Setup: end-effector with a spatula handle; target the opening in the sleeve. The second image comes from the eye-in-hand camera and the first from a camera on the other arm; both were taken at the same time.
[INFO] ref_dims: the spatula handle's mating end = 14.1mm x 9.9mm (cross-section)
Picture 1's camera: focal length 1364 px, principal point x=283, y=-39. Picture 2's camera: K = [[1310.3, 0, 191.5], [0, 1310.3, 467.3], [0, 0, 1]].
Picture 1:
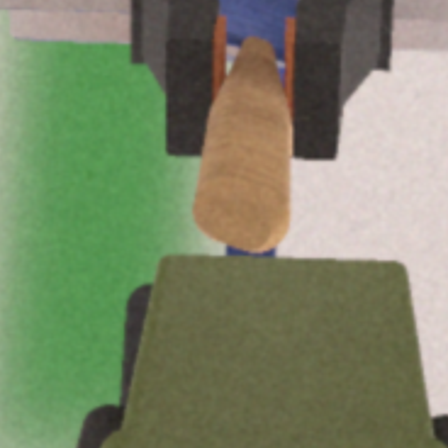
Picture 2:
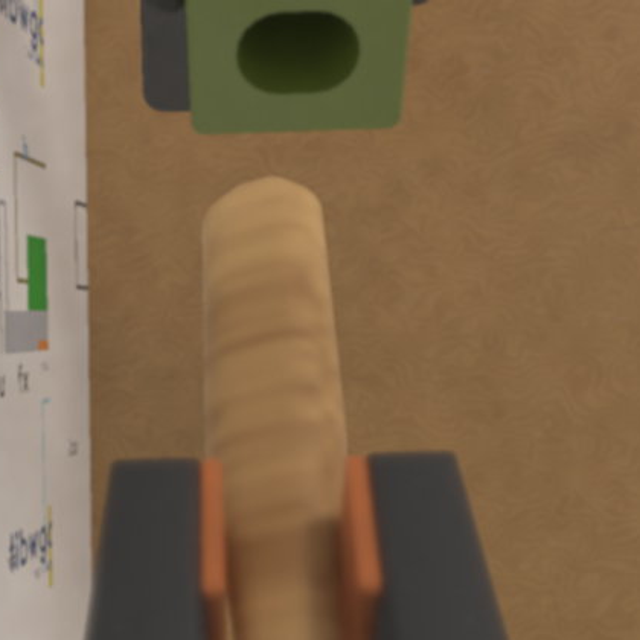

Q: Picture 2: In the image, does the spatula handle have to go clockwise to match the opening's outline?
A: Yes.
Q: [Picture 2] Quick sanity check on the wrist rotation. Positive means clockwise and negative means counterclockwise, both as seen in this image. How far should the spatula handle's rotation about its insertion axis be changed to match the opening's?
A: 18°
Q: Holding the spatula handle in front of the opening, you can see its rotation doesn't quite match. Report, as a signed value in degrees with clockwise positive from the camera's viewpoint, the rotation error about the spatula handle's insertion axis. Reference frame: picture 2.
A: -18 degrees
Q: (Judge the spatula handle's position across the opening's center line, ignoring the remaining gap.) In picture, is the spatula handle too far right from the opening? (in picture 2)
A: No
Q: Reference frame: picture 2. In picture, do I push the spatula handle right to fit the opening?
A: Yes
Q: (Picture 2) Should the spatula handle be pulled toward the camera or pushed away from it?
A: pulled
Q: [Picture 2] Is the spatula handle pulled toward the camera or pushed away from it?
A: pushed
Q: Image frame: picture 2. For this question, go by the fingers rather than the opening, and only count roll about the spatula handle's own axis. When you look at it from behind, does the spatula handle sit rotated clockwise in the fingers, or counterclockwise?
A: counterclockwise
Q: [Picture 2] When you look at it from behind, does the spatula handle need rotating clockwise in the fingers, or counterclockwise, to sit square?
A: clockwise
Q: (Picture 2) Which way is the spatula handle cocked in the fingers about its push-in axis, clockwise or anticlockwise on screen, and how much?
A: anticlockwise, 18°
